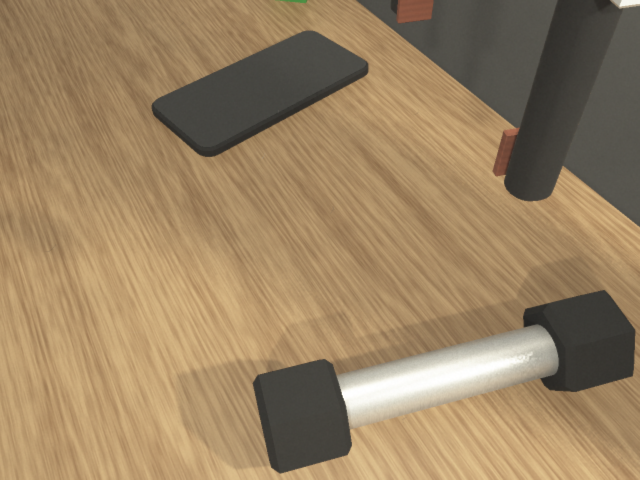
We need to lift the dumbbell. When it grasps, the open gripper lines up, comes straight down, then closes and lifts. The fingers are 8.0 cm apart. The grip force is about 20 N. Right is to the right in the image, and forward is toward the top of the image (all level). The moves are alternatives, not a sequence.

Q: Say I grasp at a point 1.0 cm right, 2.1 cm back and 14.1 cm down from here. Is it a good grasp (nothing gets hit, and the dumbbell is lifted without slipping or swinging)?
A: Yes.

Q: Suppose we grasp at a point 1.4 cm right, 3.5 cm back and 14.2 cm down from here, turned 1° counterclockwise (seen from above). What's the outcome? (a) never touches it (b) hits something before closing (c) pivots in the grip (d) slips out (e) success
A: e

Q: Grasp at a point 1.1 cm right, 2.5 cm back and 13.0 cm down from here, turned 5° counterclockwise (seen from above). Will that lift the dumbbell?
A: No.

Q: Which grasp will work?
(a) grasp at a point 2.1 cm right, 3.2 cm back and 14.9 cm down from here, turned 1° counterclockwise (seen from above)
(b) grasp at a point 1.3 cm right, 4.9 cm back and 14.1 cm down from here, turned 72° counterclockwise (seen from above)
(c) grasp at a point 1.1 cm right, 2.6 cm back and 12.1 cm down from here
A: (a)

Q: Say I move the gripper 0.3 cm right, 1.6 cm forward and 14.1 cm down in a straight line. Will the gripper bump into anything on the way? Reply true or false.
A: true

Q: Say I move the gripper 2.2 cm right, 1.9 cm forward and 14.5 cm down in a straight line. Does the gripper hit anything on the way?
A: Yes.
